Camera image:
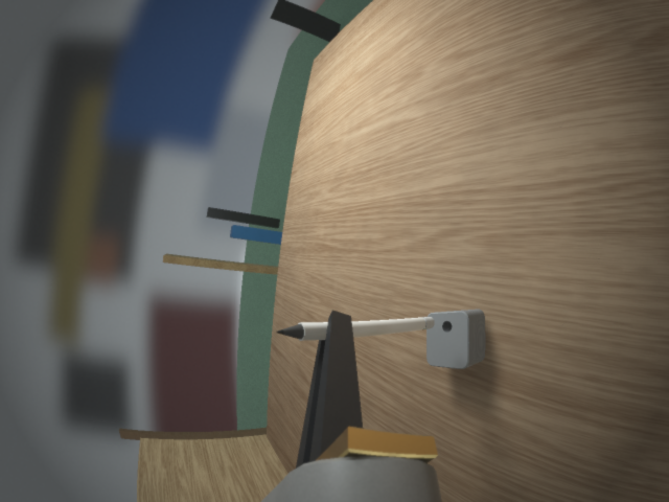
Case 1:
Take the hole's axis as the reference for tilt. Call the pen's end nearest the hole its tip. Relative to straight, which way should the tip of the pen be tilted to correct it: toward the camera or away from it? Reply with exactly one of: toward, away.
toward
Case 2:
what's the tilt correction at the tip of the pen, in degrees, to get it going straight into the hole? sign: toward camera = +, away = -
+3°
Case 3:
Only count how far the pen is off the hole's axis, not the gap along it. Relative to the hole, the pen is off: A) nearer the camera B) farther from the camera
A
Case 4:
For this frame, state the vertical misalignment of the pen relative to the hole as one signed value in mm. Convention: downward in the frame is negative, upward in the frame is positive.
+5 mm
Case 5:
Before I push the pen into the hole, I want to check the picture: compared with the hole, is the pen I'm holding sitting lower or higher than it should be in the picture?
higher
